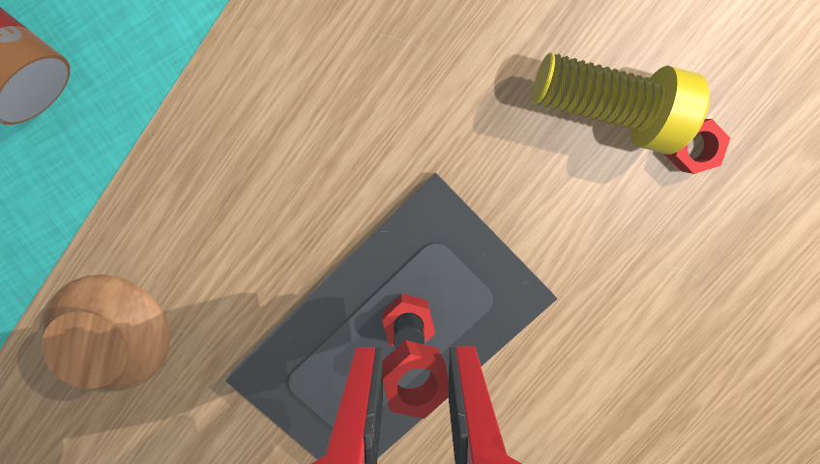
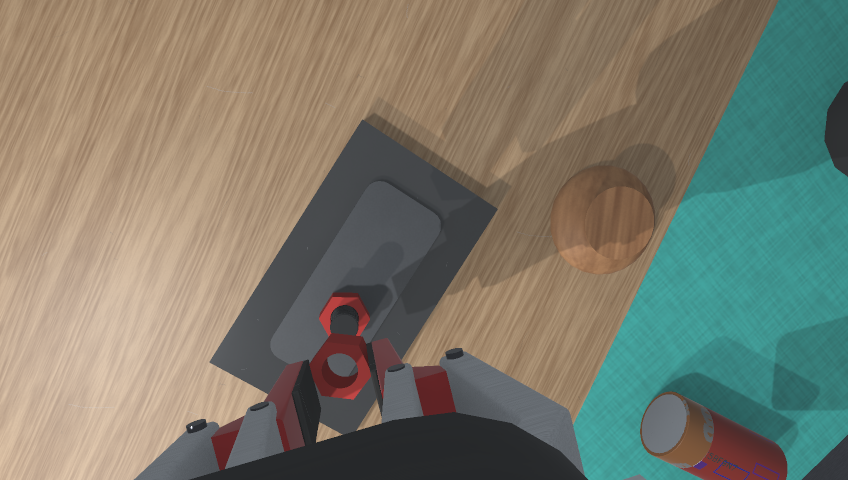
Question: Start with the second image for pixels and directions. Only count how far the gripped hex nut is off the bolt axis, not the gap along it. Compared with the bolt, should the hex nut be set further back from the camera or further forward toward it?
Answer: Further forward
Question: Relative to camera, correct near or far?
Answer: Near
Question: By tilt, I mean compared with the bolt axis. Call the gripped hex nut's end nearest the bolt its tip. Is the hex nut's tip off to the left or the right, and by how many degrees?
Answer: The right, 8.8°
